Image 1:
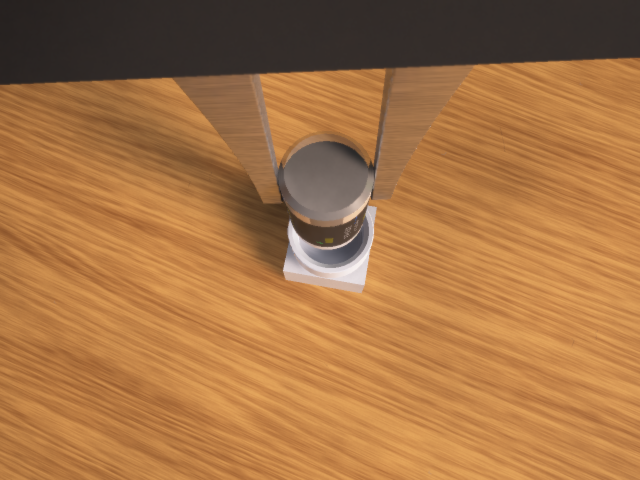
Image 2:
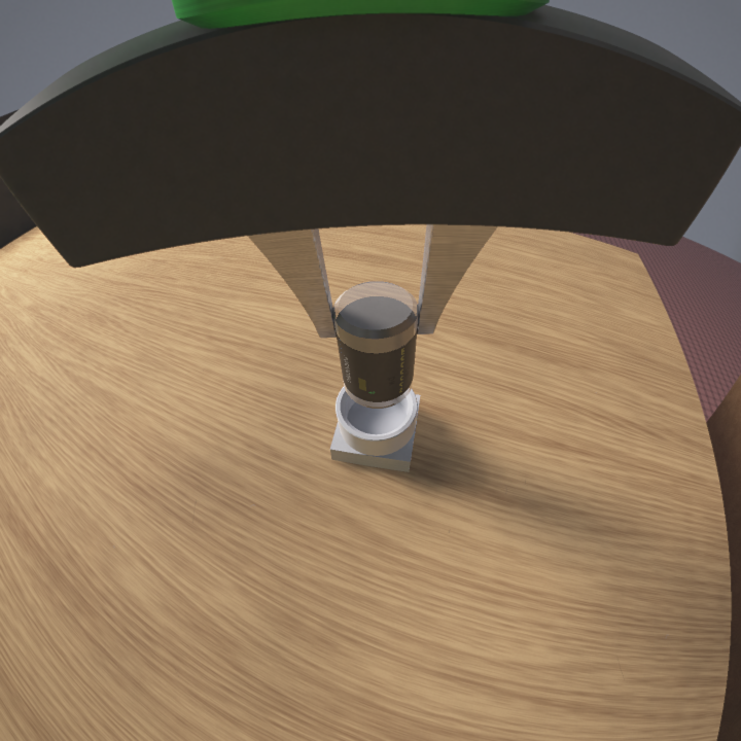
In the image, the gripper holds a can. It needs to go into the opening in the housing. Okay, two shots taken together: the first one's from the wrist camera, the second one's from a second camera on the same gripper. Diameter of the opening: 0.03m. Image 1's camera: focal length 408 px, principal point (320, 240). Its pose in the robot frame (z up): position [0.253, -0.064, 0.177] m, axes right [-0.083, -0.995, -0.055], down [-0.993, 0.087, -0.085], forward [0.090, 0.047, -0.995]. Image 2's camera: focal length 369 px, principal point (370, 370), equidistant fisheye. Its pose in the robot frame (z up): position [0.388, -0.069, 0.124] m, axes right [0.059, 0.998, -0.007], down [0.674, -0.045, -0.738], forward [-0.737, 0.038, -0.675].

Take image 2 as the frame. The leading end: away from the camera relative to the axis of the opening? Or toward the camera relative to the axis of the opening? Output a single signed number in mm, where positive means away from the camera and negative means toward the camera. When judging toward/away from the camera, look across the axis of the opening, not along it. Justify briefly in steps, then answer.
Image 2: leading end at (378, 382), opening at (376, 404)
Image 1: leading end at (327, 215), opening at (330, 230)
Let g be the gap along the axis, d the offset away from image 2's camera, and s the offset to the right in image 2
s ≈ 1.2 mm
In image 2 it looks 9.1 mm out along the axis: 0.55 g + 0.83 d - 0.01 s = 9.1
In image 1 it looks 6.0 mm out along the axis: 0.26 g - 0.97 d - 0.03 s = 6.0
Solving: g = 18.5 mm, d = -1.3 mm
Final answer: -1.3
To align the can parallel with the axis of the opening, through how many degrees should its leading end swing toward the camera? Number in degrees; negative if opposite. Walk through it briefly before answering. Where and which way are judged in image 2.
If it were straight, the can would be seen about 37° from end-on
It's seen about 37° from end-on
Its tail end leans 37 - 37 = 0°
Final answer: 0
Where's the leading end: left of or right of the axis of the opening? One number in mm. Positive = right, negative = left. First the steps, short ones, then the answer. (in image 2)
Leading end at (378, 382), opening at (376, 404)
Gap along the axis ≈ 18.4 mm
Pushed straight in, it lands at (379, 406)
Its miss has a component of 2.6 px right
Scale that way ≈ 2.16 px/mm
Offset = 2.6 / 2.16 = 1.2 mm
Final answer: 1.2
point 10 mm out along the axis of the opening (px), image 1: (330, 224)
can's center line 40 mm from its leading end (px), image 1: (326, 176)
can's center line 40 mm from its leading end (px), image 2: (375, 311)
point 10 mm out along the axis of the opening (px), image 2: (375, 391)
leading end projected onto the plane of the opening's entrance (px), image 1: (327, 227)
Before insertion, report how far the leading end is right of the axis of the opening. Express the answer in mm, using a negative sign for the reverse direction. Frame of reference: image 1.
-1.2
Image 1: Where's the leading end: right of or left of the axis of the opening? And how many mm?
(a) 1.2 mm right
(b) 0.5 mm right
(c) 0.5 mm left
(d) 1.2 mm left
d
